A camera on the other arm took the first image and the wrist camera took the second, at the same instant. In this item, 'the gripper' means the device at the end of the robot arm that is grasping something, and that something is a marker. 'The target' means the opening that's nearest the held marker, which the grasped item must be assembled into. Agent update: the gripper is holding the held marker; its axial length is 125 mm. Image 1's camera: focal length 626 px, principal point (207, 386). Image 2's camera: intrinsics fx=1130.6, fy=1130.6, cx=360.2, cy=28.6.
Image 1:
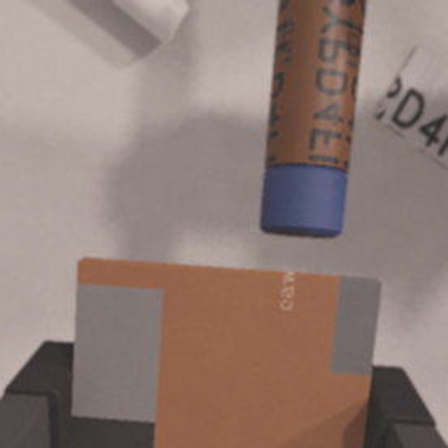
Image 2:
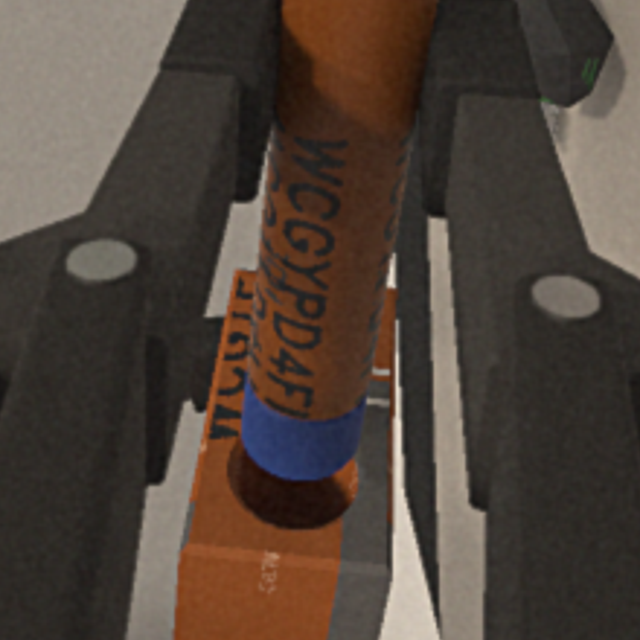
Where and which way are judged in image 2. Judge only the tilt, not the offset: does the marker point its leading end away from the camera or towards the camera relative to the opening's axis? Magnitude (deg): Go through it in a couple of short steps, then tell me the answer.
Leading end at (300, 434)
50 mm back along its center line: (339, 147)
If it were straight, that would be at (340, 147)
The difference has a component of 0.2 px towards the camera
At about 4.89 px/mm, that's 0.2 / 4.89 = 0.0 mm
Its back end leans asin(0.0 / 50) = 0° that way
Final answer: 0°

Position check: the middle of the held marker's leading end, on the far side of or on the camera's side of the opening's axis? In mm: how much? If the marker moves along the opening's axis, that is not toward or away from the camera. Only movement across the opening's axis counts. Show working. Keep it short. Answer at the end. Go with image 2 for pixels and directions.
Image 2: leading end at (300, 434), opening at (297, 469)
Image 1: leading end at (299, 235), opening at (294, 273)
Let g be the gap along the axis, d the offset away from image 2's camera, and s the offset to the right in image 2
s ≈ -0.4 mm
In image 2 it looks 4.6 mm out along the axis: 0.63 g + 0.78 d = 4.6
In image 1 it looks 7.7 mm out along the axis: 1.0 g - 0.01 s = 7.7
Solving: g = 7.7 mm, d = -0.3 mm
Final answer: Camera's side, 0.3 mm

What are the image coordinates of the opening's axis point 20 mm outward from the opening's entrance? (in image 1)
(303, 172)

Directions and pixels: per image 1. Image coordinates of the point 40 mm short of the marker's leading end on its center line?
(320, 21)

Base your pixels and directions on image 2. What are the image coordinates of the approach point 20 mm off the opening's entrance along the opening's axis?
(311, 371)

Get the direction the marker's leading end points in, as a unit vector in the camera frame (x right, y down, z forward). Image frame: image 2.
[-0.12, 0.86, 0.49]

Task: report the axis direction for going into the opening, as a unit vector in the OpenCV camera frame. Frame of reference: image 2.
[-0.12, 0.86, 0.49]

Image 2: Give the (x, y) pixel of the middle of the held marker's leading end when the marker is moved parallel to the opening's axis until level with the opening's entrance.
(295, 471)

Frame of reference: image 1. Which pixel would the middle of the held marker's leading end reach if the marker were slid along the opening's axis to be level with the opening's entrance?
(296, 273)

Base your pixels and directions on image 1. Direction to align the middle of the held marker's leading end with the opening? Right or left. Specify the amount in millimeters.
Left, 0.4 mm
